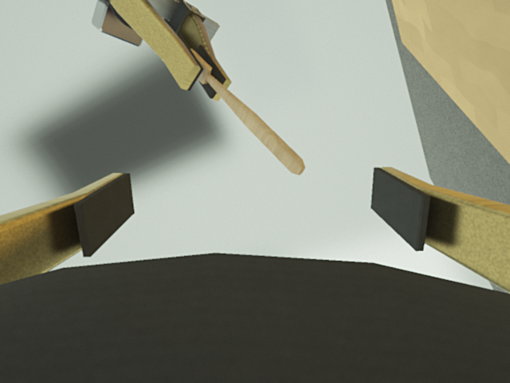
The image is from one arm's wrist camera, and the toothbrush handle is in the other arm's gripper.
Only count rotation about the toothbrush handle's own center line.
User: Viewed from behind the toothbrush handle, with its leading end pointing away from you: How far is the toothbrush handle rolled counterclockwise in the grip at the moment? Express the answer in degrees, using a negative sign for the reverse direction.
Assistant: -18
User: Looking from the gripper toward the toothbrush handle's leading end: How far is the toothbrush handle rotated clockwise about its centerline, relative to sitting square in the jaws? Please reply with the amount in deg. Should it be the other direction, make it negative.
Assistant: +18
